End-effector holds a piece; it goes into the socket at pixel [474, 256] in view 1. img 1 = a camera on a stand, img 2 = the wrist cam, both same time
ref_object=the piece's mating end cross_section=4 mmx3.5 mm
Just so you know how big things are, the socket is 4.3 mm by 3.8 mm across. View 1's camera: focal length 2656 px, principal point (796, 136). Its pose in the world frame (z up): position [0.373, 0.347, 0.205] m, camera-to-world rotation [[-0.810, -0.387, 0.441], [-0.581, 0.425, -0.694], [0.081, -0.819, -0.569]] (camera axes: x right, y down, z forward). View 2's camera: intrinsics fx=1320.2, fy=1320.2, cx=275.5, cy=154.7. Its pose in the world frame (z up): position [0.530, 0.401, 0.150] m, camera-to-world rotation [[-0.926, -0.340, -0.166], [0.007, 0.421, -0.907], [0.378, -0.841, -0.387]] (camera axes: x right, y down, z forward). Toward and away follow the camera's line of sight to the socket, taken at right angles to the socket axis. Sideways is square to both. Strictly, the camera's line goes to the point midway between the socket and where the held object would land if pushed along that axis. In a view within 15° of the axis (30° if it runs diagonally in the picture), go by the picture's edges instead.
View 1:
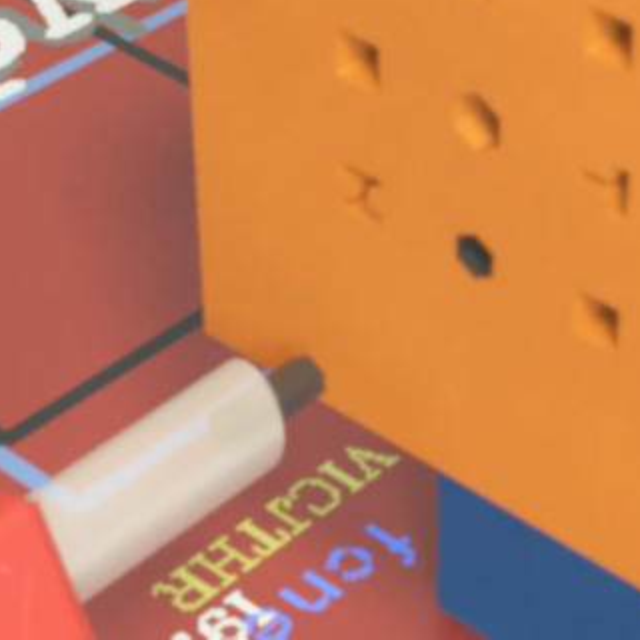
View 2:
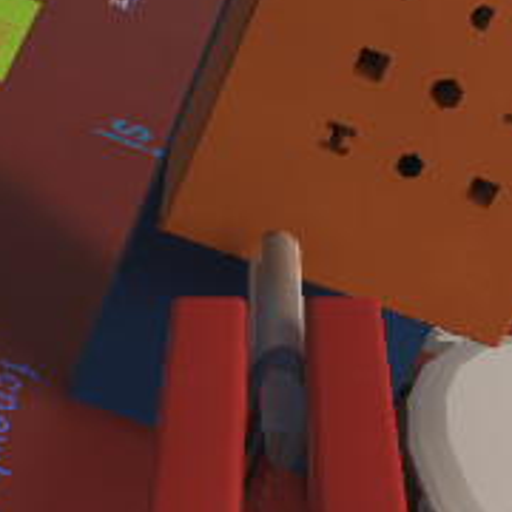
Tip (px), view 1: (310, 373)
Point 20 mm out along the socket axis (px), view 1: (286, 385)
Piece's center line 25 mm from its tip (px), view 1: (73, 536)
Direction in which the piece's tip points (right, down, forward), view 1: [0.58, -0.42, 0.69]
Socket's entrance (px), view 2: (409, 166)
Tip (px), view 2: (274, 241)
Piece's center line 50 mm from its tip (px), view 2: (276, 449)
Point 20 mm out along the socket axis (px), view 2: (424, 229)
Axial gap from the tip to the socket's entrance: 3.2 mm
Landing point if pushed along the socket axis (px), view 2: (274, 231)
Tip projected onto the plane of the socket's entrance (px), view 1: (338, 354)

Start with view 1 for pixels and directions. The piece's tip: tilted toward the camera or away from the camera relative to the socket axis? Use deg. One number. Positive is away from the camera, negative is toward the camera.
0

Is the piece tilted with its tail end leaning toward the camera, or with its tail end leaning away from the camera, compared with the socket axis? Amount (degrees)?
0 degrees

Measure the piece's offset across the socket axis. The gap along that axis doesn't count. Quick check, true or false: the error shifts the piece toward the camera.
False

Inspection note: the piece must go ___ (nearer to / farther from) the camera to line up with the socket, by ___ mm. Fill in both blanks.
Nearer to, 22.9 mm

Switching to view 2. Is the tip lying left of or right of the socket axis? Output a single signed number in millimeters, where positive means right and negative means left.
-21.3

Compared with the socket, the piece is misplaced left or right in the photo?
Left
